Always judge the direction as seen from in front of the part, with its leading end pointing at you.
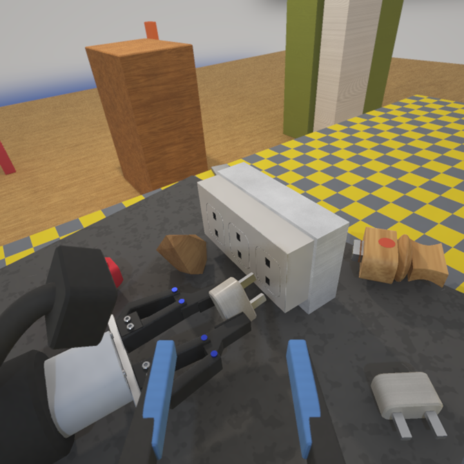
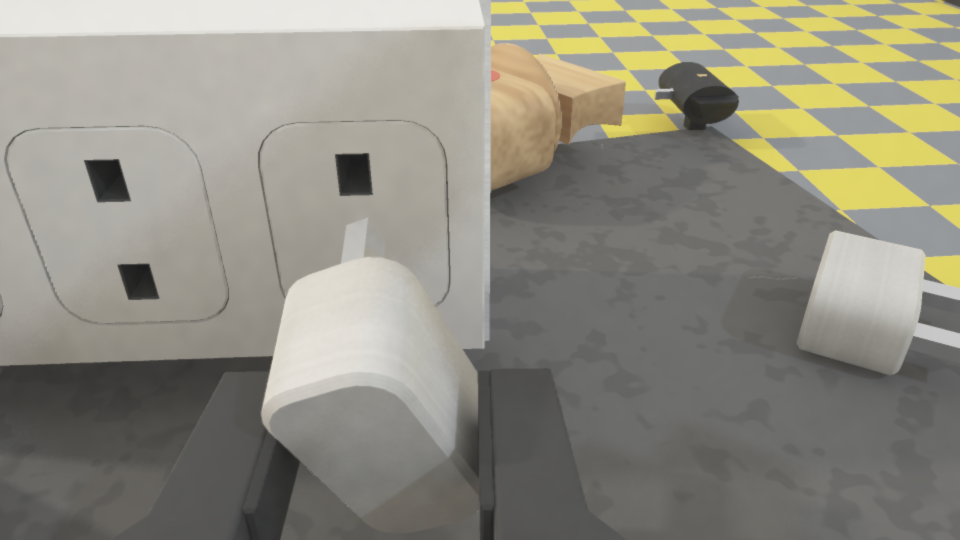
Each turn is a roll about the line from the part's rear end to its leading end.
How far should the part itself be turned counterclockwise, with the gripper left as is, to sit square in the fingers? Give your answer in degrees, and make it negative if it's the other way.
22
